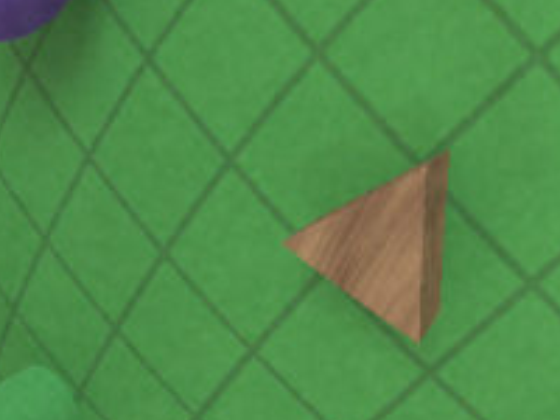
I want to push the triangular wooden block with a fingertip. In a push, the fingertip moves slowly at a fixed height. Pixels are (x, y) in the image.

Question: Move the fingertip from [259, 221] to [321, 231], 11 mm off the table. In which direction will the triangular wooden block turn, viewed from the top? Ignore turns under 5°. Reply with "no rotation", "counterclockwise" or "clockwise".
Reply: no rotation
